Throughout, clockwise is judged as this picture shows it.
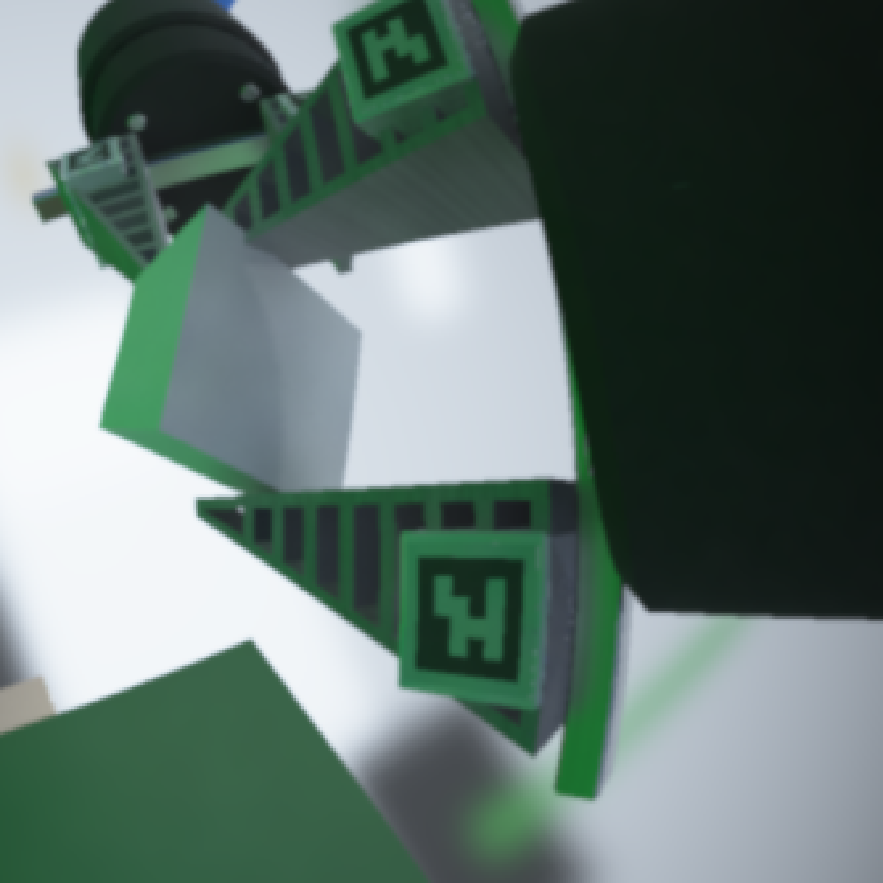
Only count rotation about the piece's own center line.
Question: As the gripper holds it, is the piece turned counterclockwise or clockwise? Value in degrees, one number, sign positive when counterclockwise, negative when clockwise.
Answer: -18
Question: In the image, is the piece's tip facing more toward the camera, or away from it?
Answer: away
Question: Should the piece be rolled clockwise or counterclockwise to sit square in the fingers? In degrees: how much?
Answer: 18 deg counterclockwise
